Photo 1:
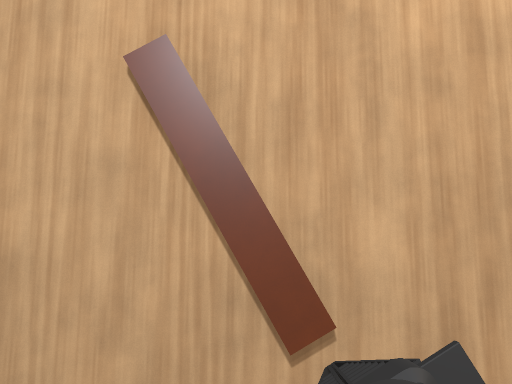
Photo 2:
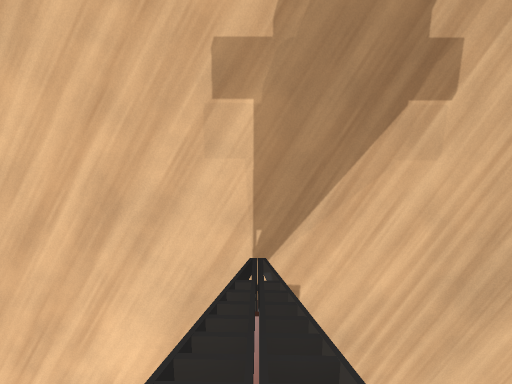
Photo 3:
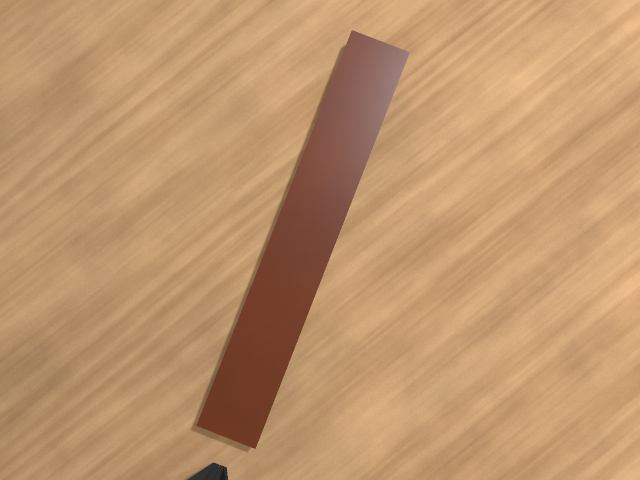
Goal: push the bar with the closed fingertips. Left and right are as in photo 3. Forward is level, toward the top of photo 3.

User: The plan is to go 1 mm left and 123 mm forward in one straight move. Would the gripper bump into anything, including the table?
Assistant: Yes
